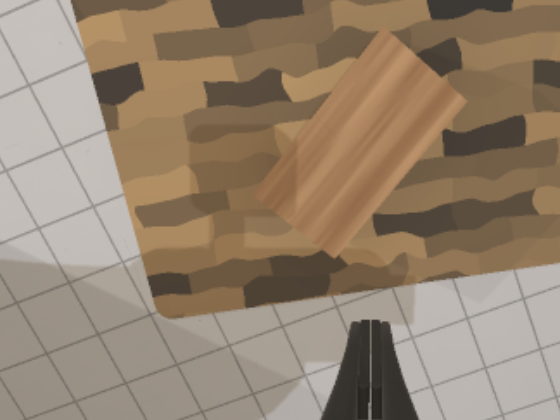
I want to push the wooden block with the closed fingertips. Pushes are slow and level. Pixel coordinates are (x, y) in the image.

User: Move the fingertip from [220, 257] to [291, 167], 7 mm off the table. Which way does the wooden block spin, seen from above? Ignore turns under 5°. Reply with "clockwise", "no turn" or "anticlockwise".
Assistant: clockwise
